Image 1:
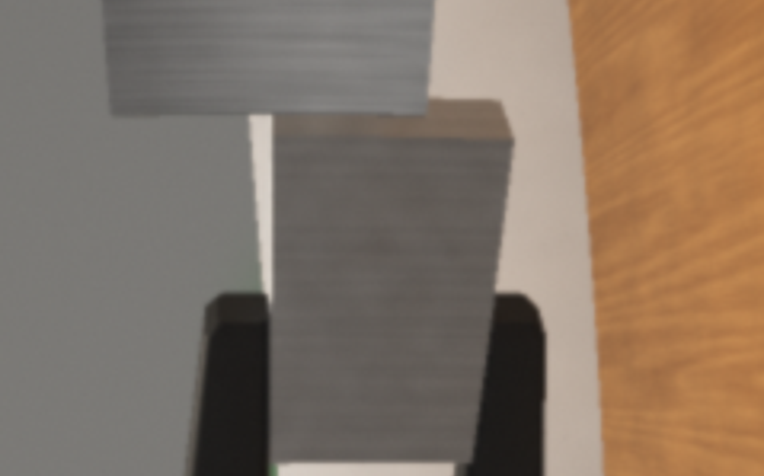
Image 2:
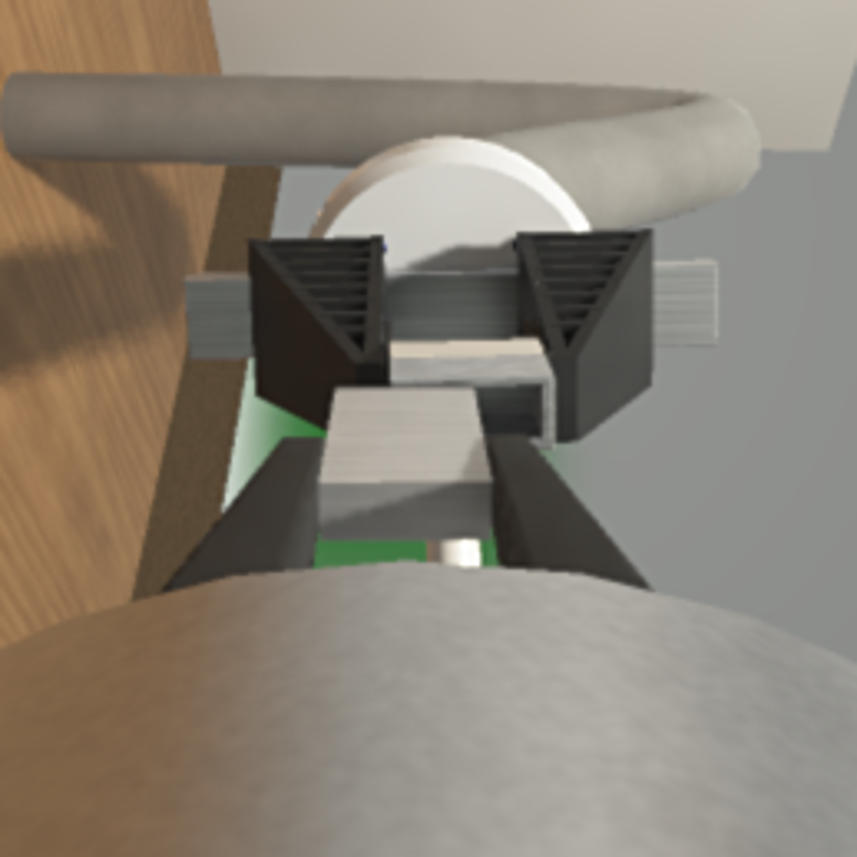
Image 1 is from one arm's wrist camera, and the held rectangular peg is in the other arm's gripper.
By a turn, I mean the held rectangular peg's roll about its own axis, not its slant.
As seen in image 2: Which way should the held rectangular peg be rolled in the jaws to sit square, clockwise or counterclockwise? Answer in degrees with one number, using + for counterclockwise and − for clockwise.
0
